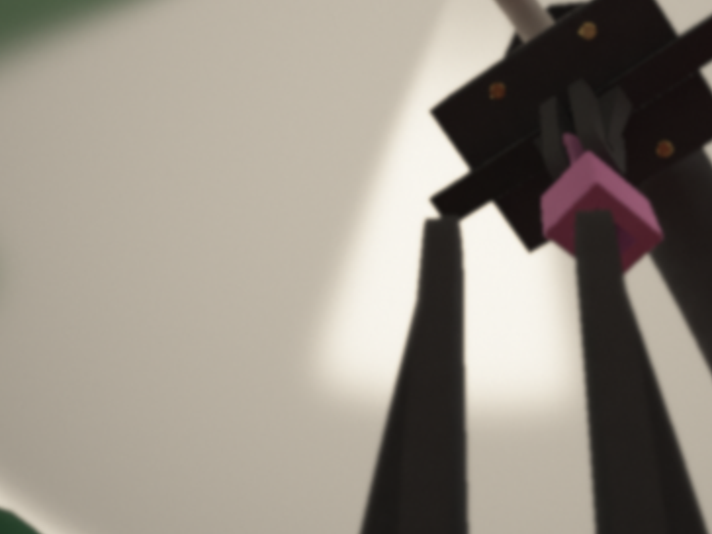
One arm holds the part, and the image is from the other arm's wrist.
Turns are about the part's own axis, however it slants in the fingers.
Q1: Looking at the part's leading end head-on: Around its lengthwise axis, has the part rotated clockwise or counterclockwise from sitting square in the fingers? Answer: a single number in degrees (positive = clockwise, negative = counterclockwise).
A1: -15

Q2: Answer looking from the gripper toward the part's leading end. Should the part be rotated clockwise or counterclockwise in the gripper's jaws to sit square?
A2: Counterclockwise
